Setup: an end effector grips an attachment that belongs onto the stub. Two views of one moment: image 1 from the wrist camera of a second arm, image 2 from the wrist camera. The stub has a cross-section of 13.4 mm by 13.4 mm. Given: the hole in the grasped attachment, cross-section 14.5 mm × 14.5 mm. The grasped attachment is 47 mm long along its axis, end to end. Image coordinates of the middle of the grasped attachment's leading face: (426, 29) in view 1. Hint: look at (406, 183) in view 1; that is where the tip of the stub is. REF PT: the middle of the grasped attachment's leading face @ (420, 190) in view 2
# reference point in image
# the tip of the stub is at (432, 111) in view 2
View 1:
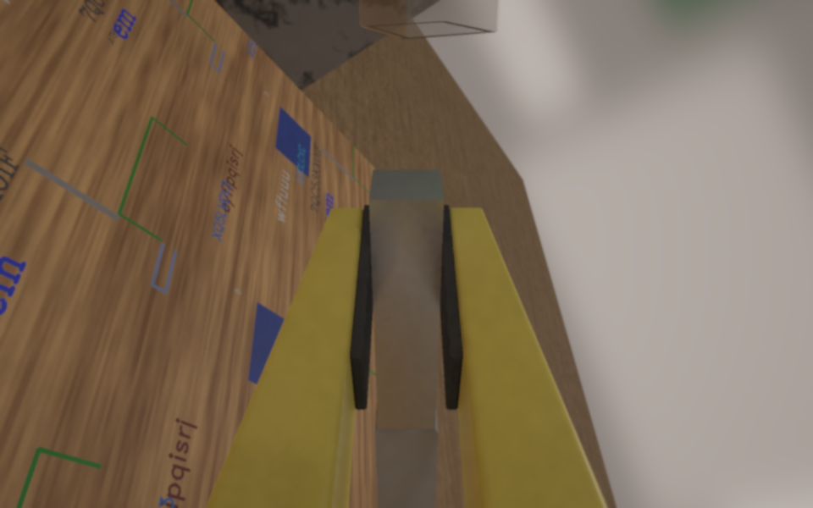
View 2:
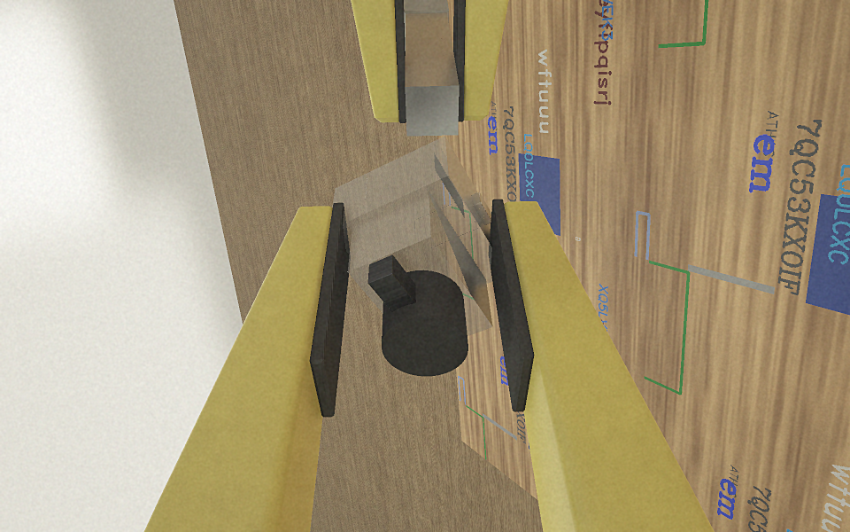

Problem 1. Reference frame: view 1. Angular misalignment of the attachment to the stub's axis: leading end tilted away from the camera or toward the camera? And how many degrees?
3 deg toward
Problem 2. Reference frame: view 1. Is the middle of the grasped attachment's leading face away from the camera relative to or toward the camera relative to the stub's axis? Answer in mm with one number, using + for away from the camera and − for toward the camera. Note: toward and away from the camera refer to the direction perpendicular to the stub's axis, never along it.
6.9
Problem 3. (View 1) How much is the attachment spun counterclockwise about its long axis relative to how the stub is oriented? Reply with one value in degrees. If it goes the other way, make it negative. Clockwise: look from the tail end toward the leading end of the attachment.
27
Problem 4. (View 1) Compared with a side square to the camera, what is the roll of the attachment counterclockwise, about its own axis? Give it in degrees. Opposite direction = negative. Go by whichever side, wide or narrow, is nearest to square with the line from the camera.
29
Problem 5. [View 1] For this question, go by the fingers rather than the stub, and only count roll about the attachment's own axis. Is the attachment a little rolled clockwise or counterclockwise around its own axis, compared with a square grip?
counterclockwise
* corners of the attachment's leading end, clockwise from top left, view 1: (357, 26), (445, 20), (501, 32), (404, 39)
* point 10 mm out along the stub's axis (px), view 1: (406, 133)
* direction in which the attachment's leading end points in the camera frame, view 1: [0.00, 0.88, 0.48]
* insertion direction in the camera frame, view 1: [0.00, 0.85, 0.53]
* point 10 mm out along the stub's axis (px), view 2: (433, 129)
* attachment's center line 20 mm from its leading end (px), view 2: (422, 246)
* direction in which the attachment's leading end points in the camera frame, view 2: [-0.02, -0.67, 0.74]
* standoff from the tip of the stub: 26.5 mm
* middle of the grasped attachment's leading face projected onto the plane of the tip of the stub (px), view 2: (418, 136)
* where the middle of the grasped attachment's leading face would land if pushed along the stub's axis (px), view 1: (424, 169)
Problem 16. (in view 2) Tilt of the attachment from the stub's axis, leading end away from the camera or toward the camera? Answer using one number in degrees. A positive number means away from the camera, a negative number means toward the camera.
-3
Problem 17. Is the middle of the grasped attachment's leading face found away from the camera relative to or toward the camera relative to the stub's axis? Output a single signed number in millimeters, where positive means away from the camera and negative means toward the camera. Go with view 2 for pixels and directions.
6.7
